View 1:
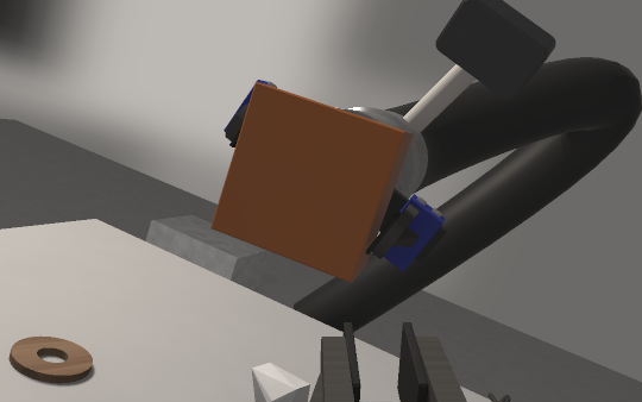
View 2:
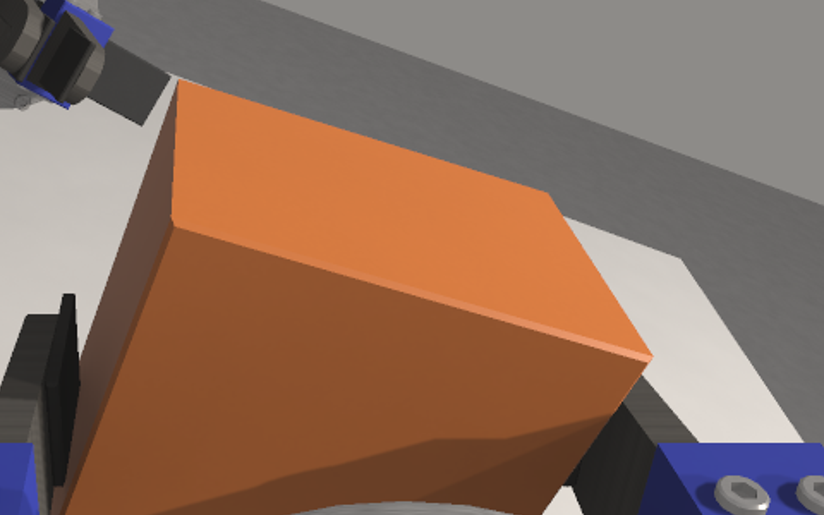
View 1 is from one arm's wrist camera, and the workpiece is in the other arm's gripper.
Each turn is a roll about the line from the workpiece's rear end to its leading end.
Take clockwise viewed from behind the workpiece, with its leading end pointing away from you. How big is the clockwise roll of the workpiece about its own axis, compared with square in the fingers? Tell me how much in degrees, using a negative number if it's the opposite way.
18

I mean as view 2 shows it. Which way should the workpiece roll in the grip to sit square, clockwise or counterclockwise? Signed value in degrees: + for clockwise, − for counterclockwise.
-18

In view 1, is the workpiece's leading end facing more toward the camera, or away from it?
toward

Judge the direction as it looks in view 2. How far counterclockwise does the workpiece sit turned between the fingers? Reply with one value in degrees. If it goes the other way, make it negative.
-18
